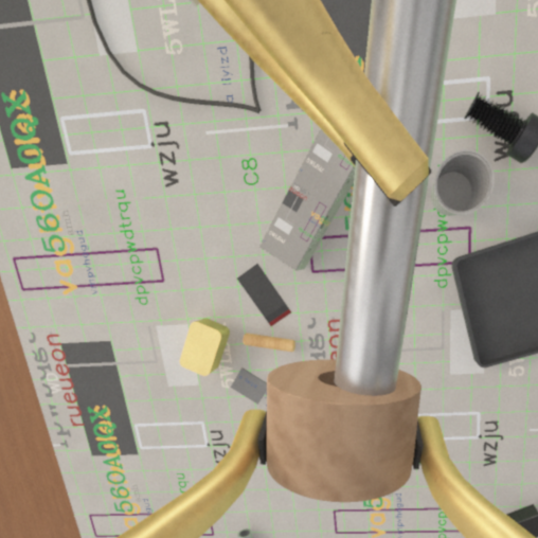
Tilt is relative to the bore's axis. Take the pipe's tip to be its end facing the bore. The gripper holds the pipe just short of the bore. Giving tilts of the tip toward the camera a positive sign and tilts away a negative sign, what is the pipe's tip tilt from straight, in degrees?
-4°
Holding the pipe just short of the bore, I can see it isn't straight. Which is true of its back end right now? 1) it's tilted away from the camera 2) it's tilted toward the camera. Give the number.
2
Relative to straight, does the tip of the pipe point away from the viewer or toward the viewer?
away
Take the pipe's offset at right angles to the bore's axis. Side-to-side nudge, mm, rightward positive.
-4.4 mm
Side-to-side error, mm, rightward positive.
4.4 mm
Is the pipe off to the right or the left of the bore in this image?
The right
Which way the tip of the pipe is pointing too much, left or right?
It points too much to the left.
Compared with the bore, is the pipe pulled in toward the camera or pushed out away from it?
Pulled in
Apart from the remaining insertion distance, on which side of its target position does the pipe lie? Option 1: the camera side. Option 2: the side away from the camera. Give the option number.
1
